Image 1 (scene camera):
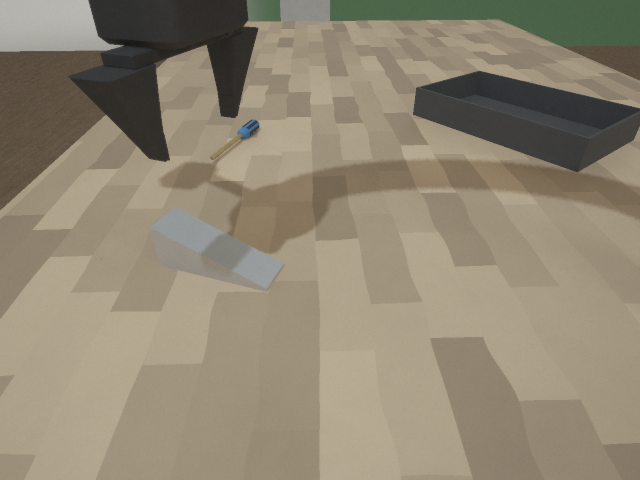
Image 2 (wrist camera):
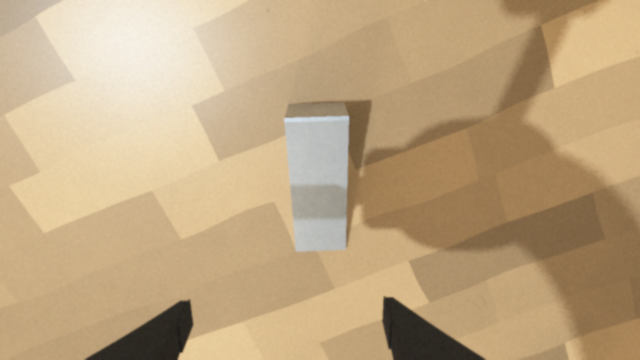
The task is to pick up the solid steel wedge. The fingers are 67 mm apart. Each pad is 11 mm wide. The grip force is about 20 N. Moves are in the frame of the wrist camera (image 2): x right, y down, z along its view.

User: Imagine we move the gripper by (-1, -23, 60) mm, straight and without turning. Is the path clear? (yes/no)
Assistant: yes

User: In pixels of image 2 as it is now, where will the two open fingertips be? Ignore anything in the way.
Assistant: (225, 228) and (362, 226)

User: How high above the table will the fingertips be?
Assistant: 43 mm

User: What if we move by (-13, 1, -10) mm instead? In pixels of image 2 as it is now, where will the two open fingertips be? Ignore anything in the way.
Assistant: (144, 324) and (348, 321)

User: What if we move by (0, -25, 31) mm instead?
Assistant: (213, 231) and (372, 229)

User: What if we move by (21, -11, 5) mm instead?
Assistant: (254, 278) and (438, 275)

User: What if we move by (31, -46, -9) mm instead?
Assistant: (276, 179) and (478, 177)

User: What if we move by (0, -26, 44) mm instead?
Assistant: (220, 224) and (368, 222)

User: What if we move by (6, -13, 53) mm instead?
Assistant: (237, 250) and (379, 248)
